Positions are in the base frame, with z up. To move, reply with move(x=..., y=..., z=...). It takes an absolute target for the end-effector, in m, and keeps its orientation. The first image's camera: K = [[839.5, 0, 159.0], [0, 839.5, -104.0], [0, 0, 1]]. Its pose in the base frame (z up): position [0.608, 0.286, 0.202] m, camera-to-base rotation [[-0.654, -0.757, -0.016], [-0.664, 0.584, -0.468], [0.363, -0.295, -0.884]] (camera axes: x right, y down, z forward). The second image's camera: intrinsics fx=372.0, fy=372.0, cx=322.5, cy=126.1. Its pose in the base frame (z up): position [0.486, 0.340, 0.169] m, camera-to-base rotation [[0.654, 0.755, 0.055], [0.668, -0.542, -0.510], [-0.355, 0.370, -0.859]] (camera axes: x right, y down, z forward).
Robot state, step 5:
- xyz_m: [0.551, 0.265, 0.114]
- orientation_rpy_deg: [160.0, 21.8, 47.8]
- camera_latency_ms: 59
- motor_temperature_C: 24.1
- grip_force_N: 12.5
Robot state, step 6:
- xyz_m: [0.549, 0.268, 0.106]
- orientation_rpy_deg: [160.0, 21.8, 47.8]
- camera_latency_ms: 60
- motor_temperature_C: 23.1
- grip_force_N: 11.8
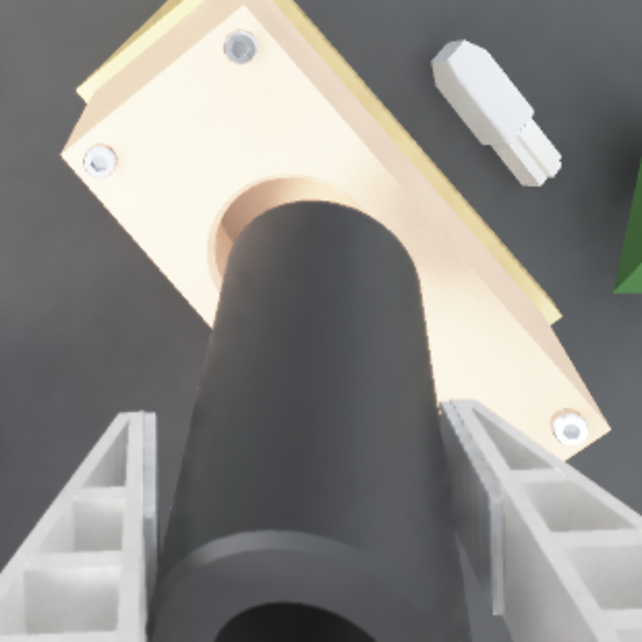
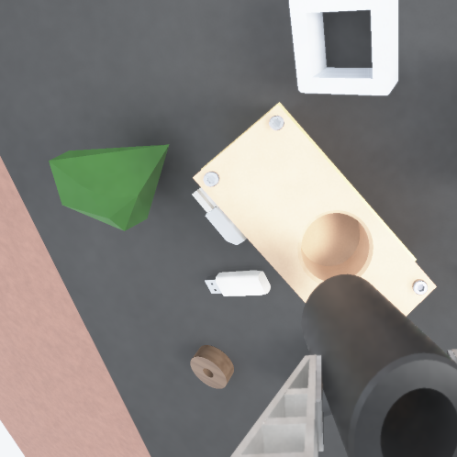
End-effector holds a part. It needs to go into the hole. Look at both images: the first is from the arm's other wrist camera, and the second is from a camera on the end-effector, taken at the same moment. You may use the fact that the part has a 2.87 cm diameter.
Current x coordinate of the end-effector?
0.549
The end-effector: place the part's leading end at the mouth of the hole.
move(x=0.540, y=0.257, z=0.073)
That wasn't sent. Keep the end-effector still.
move(x=0.549, y=0.268, z=0.106)
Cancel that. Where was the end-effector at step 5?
[0.551, 0.265, 0.114]
